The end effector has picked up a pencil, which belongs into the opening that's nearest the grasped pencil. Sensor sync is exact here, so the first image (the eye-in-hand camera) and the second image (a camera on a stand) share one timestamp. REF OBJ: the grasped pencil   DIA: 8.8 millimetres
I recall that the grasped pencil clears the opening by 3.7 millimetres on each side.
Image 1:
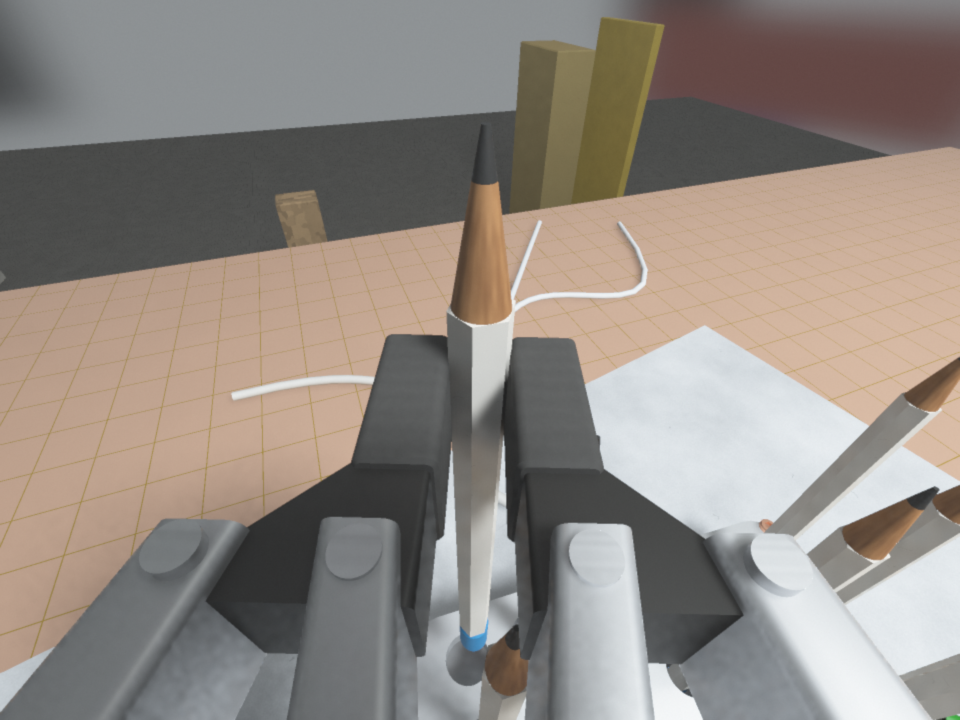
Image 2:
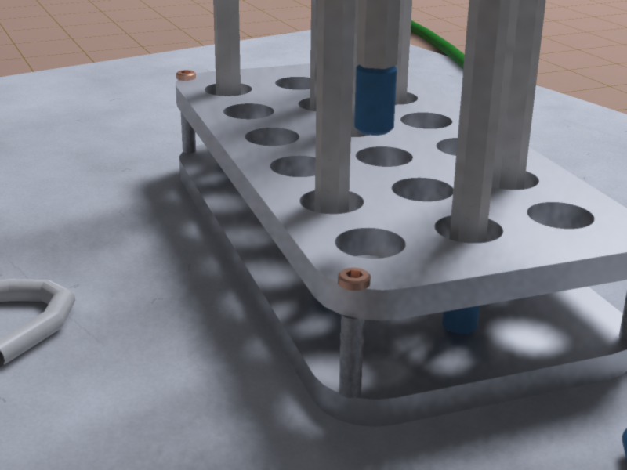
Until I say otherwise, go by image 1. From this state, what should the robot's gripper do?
It's lined up and straight, so slide it straight in.

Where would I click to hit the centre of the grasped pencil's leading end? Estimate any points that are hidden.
(473, 636)

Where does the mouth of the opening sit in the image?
(468, 658)

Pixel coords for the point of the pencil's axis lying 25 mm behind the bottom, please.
(474, 609)

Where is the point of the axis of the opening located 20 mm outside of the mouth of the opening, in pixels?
(467, 642)

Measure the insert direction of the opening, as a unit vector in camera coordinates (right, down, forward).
[-0.02, 0.74, 0.67]

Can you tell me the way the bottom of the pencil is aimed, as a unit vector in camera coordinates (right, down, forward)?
[-0.01, 0.74, 0.67]

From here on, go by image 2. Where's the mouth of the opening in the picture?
(370, 242)

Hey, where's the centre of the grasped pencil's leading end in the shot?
(373, 130)

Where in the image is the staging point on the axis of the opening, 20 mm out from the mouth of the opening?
(373, 161)

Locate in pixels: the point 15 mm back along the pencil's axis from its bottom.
(376, 63)

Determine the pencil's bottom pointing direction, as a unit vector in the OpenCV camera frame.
[-0.01, 0.90, 0.43]

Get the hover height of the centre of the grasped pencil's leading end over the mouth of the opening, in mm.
26.6 mm

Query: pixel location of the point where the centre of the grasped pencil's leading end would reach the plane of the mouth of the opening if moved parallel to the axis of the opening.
(369, 239)

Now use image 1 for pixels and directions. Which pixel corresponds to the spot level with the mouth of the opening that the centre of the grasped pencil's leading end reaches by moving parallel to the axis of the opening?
(472, 658)
